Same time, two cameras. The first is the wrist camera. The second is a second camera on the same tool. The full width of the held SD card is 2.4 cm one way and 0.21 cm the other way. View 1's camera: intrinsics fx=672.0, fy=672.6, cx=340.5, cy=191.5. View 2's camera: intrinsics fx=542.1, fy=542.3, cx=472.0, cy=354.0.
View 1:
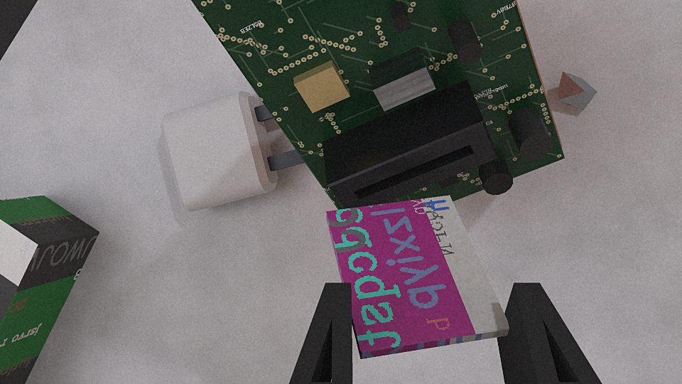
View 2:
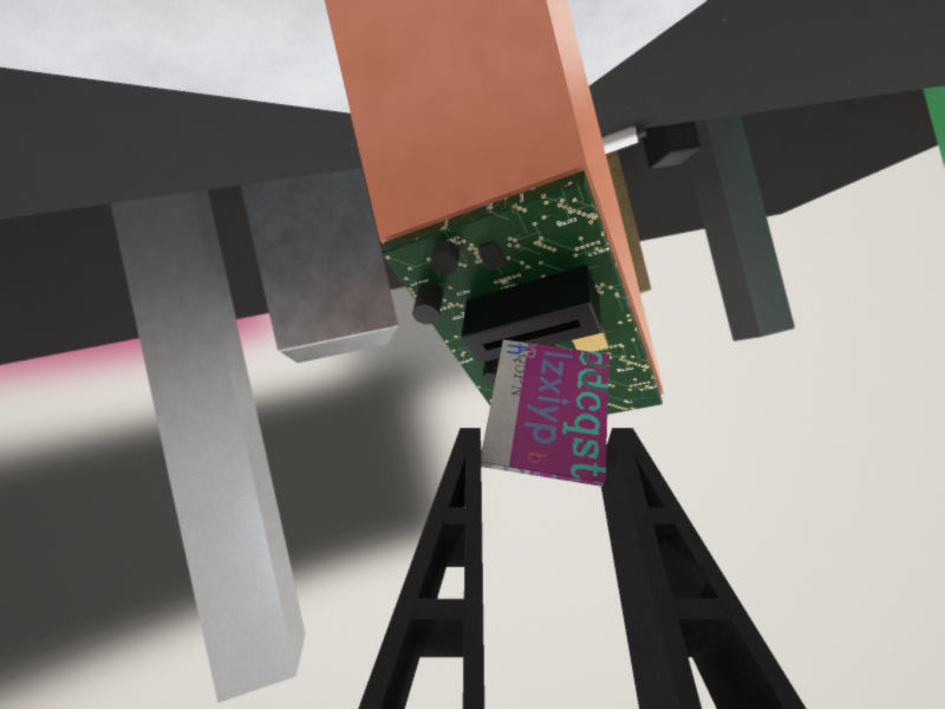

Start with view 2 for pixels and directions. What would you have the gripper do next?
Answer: Swing the held SD card's tail end 5.4° right, pivoting on its leading end. Twist it 25.2° counterclockwise, as seen from its tail end. Shift the held SD card 5.8 mm left and 2.1 mm away from the camera. Then guide it straight in.
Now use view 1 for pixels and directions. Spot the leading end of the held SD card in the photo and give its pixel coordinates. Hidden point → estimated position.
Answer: (388, 206)
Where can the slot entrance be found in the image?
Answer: (412, 172)
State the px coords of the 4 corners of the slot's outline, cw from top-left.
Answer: (353, 191), (470, 144), (474, 153), (358, 199)
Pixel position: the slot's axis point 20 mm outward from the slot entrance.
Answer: (432, 249)
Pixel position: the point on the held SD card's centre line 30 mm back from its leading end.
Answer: (432, 333)
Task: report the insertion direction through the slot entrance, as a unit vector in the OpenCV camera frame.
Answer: [-0.09, -0.69, 0.72]
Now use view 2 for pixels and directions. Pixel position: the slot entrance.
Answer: (530, 335)
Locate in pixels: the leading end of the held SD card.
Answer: (555, 349)
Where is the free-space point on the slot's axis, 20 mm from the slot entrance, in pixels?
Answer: (528, 402)
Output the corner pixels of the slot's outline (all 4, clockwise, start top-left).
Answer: (482, 344), (578, 319), (581, 327), (486, 350)
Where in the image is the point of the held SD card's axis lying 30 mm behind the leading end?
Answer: (542, 465)
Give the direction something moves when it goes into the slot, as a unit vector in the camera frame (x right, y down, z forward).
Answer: [0.09, -0.74, 0.67]
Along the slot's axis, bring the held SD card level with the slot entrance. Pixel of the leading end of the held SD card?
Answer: (555, 329)
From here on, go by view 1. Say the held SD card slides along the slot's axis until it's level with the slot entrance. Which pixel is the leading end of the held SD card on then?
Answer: (383, 184)
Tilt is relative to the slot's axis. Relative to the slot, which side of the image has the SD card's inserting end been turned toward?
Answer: Left
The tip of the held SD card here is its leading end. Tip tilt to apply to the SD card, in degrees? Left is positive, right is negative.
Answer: -5.6°
